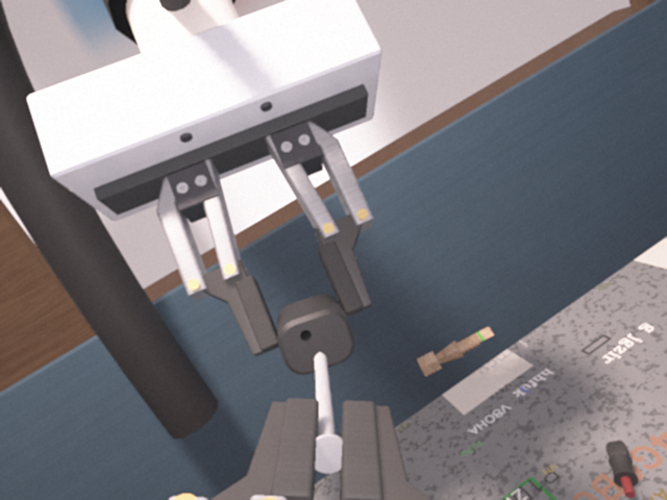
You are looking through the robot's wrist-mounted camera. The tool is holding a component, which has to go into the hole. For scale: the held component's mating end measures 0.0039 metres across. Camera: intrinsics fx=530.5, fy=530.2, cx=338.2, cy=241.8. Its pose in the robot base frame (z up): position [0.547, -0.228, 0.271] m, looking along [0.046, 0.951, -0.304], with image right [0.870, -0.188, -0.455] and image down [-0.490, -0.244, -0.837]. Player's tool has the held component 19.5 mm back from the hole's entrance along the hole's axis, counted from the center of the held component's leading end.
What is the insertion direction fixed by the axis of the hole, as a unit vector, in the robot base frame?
[0.00, 0.99, -0.13]
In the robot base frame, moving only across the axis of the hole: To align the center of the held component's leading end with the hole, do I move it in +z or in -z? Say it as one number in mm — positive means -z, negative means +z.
-1
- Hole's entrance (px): (305, 335)
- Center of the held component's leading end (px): (319, 352)
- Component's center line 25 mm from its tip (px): (322, 383)
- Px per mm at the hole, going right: 2.7
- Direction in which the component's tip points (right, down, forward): [-0.06, -0.15, 0.99]
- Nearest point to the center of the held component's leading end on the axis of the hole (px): (309, 353)
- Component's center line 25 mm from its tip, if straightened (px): (328, 382)
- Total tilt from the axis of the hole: 3.7 degrees
